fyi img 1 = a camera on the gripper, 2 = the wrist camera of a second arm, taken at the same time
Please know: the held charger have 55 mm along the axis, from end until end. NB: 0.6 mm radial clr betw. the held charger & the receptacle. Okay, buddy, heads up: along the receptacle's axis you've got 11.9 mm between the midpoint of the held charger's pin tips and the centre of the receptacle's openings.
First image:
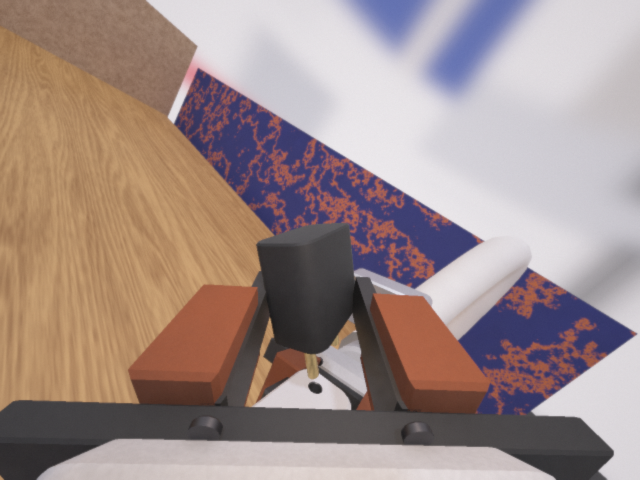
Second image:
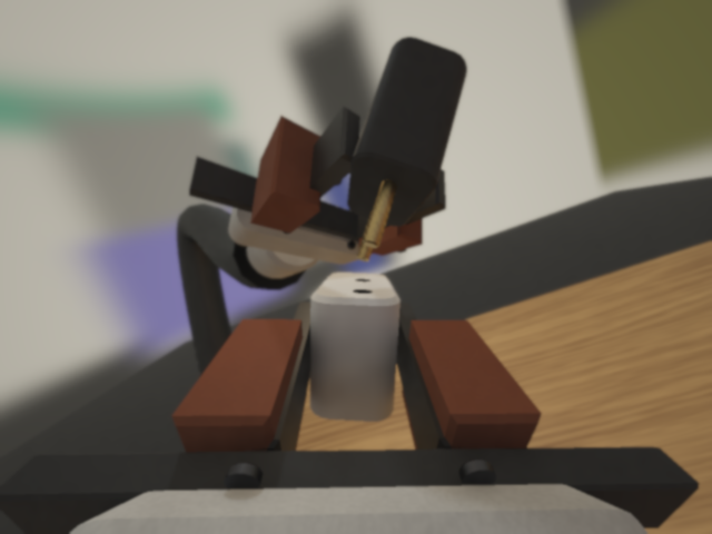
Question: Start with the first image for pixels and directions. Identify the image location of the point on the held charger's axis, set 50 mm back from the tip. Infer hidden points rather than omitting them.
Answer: (308, 243)
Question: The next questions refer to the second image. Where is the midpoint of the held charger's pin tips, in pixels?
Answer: (365, 253)
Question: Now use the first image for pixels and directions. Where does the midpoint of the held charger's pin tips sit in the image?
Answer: (325, 358)
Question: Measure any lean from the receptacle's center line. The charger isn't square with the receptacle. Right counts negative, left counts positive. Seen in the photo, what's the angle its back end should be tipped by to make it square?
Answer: -20.9°
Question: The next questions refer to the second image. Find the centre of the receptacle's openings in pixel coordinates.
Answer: (362, 285)
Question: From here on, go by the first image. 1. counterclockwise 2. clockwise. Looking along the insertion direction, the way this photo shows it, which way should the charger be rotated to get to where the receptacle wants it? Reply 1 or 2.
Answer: 2
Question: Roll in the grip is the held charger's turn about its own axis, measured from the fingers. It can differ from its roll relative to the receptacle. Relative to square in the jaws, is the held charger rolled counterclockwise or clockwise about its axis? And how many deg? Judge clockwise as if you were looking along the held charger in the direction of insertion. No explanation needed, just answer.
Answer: clockwise, 31.0°
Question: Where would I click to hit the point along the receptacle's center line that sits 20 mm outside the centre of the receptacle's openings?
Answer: (315, 352)
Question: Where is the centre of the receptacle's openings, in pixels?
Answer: (301, 400)
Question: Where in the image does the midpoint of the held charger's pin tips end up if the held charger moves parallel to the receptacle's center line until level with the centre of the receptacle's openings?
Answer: (317, 383)
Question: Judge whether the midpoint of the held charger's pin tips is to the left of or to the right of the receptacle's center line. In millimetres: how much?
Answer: right, 4.1 mm
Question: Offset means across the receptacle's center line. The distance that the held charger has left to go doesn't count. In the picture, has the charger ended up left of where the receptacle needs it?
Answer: No
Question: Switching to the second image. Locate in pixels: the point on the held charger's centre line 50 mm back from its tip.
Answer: (409, 114)
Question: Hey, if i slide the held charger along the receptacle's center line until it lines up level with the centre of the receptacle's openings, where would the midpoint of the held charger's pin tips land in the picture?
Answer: (364, 293)
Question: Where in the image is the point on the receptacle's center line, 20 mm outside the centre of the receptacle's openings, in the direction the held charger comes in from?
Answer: (364, 227)
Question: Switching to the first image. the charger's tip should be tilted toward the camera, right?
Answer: yes
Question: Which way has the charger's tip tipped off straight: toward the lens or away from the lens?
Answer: Away from the lens, by 11.6°.
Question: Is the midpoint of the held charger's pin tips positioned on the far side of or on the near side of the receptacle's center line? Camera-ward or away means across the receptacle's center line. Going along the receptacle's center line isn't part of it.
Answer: far side
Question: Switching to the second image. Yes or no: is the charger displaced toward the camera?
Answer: Yes
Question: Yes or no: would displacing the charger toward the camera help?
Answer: No
